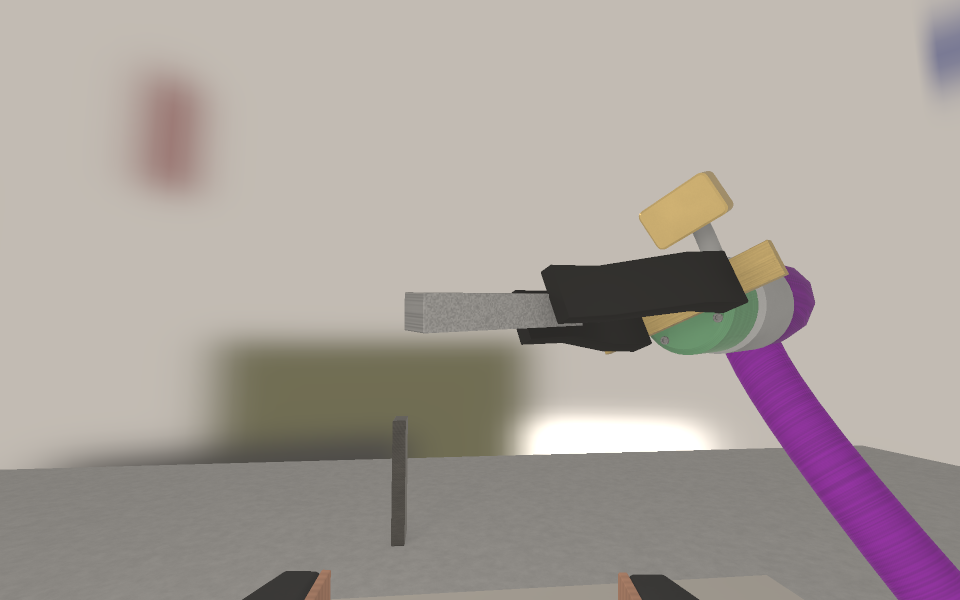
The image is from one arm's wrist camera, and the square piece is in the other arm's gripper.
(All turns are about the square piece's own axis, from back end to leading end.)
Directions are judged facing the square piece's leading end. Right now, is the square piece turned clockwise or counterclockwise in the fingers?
Clockwise

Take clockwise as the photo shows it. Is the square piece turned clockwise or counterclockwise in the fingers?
Clockwise

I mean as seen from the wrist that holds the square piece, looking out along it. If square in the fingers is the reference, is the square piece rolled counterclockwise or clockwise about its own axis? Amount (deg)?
26° counterclockwise
